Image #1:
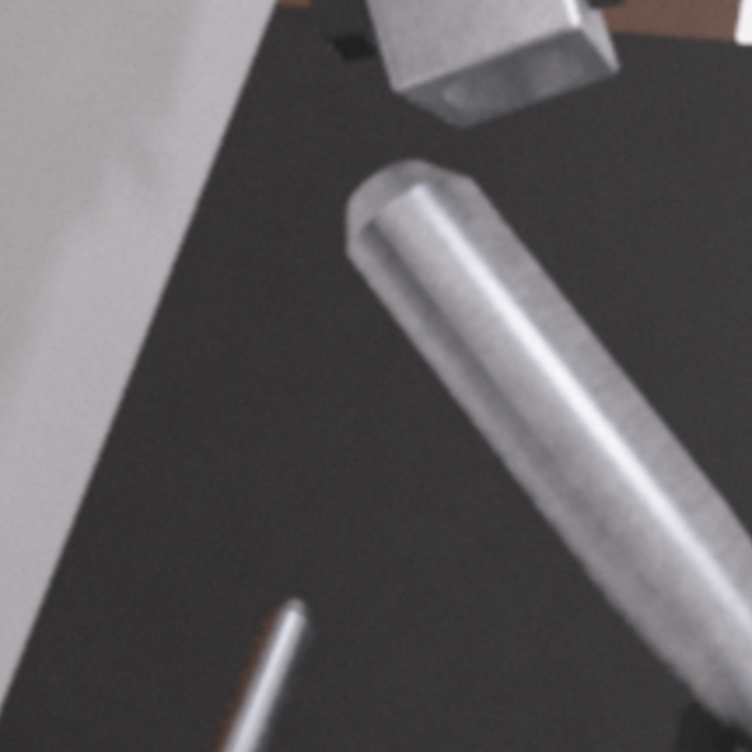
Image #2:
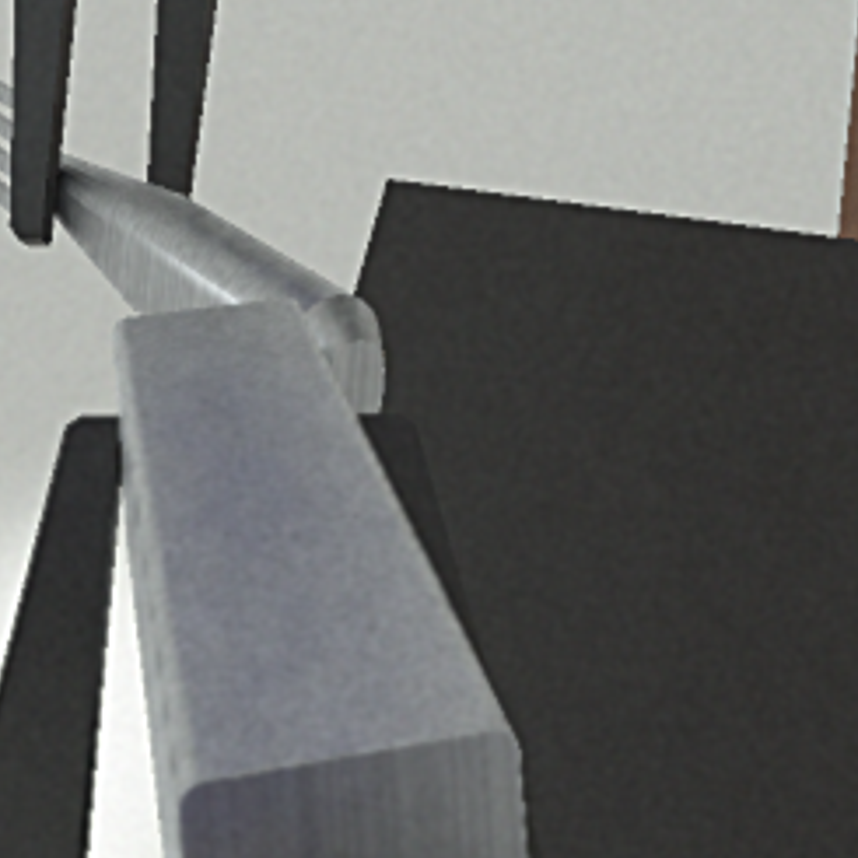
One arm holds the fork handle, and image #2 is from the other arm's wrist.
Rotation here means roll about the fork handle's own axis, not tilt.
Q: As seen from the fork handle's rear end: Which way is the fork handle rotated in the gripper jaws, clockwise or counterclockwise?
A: Counterclockwise
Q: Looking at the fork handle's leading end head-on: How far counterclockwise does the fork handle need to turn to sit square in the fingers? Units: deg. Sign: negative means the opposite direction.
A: 11
